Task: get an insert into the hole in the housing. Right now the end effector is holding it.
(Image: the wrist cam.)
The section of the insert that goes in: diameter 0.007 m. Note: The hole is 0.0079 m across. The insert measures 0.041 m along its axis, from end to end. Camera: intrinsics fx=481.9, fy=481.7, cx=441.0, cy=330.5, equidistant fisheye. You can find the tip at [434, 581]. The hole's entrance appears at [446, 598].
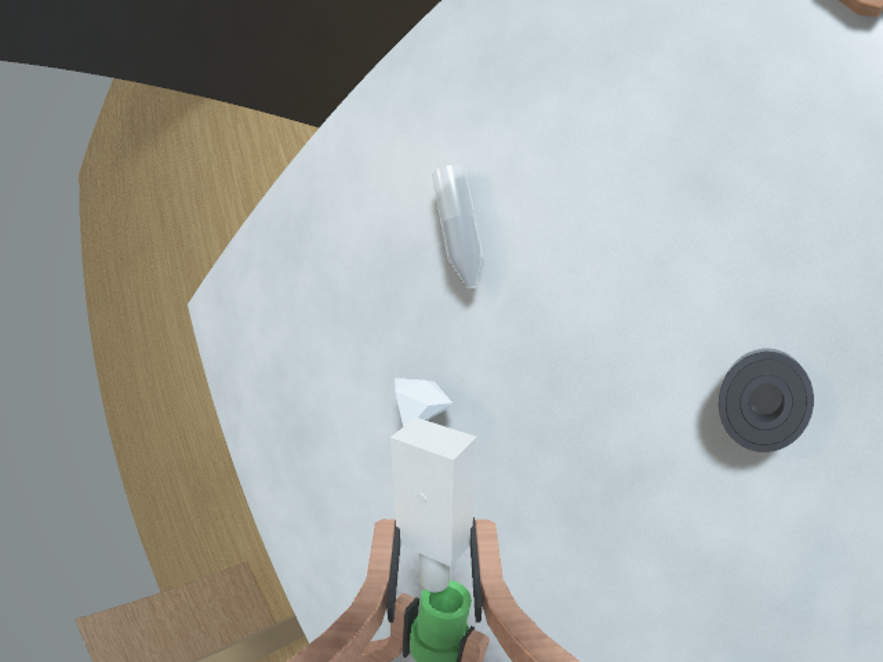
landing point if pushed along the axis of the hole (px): [434, 585]
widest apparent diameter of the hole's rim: 34 px
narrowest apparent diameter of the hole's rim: 26 px
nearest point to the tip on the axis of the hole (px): [446, 595]
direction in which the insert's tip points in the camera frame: [0.00, 0.94, 0.35]
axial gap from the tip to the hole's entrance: 1 mm
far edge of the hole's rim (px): [448, 585]
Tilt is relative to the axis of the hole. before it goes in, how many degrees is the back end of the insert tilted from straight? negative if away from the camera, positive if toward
-2°
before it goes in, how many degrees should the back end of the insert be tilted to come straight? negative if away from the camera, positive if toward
+2°
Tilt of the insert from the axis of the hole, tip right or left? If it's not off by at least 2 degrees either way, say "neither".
right
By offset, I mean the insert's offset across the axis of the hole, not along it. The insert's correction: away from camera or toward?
Toward the camera.
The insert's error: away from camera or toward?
Away from the camera.
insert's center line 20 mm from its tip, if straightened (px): [442, 524]
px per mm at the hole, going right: 4.3
